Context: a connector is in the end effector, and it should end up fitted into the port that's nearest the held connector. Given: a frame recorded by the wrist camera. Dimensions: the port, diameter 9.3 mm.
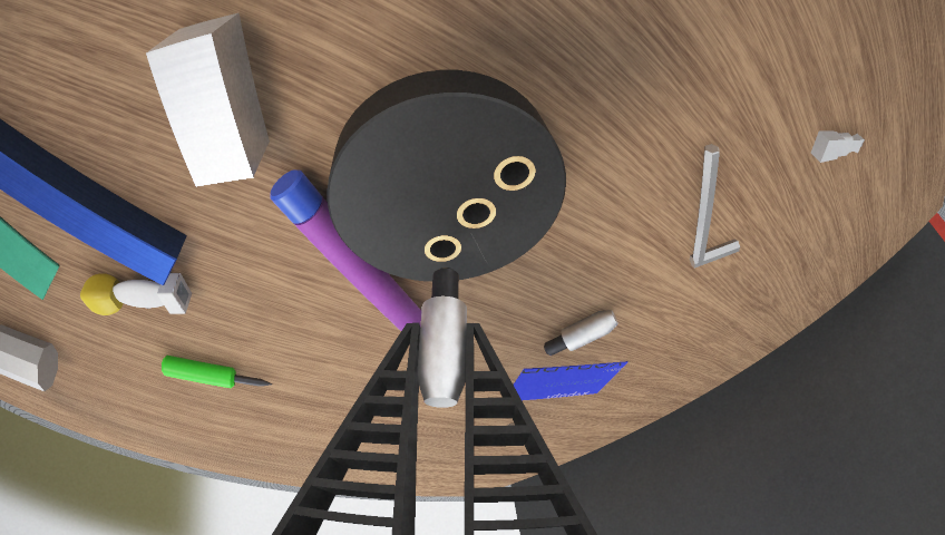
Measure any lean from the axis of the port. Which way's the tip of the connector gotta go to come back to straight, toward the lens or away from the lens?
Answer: Away
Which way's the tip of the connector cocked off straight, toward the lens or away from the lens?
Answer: Toward
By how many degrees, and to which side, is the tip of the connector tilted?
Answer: 8.1° to the right
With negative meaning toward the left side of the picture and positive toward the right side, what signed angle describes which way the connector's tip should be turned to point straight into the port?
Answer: -8.1°
